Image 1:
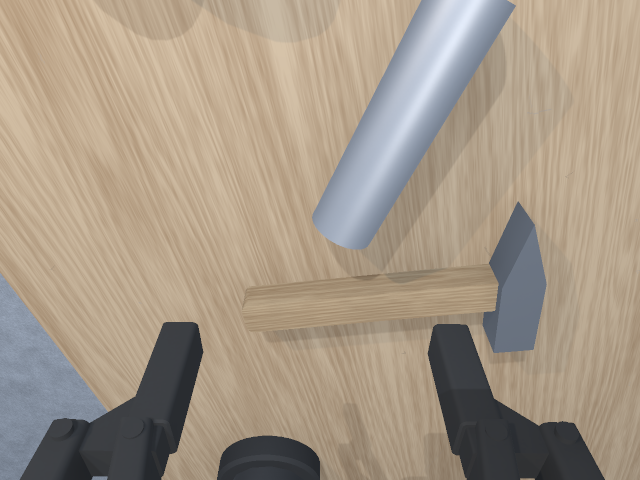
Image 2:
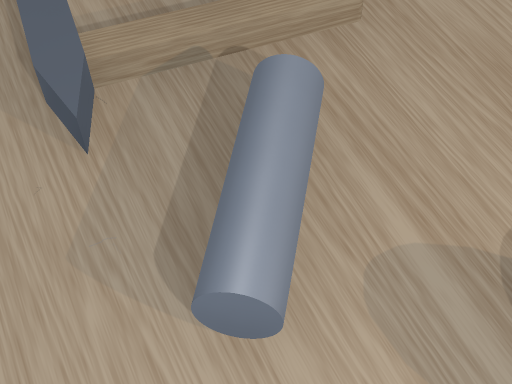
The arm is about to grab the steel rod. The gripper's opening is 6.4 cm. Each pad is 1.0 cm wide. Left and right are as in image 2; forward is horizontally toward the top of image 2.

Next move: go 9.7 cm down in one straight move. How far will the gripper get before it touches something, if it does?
All the way
